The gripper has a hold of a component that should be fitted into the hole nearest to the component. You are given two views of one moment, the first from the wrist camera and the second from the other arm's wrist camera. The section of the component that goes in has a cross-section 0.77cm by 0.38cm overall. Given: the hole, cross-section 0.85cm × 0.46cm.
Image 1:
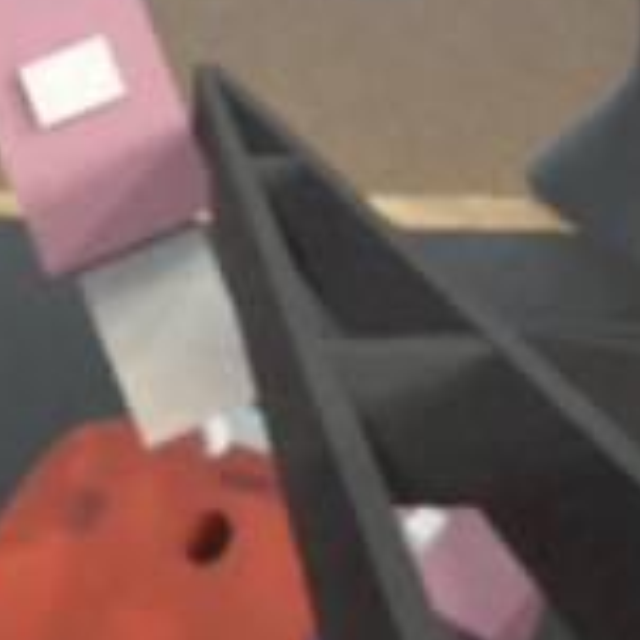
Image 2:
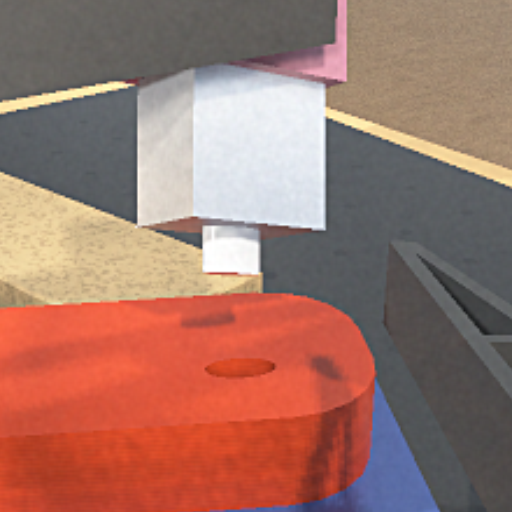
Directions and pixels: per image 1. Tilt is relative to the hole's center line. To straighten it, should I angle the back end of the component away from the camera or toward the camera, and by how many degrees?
Toward the camera, 11 degrees
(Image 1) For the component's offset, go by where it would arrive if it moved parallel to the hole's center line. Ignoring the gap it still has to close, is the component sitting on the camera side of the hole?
Yes
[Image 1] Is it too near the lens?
Yes
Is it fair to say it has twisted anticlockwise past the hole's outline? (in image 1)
Yes
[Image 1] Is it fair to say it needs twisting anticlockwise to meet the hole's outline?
No
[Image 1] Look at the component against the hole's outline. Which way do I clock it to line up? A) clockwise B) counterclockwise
A
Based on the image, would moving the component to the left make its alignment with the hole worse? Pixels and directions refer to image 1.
Yes
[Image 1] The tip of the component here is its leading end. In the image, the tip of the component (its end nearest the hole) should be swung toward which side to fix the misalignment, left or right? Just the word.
left
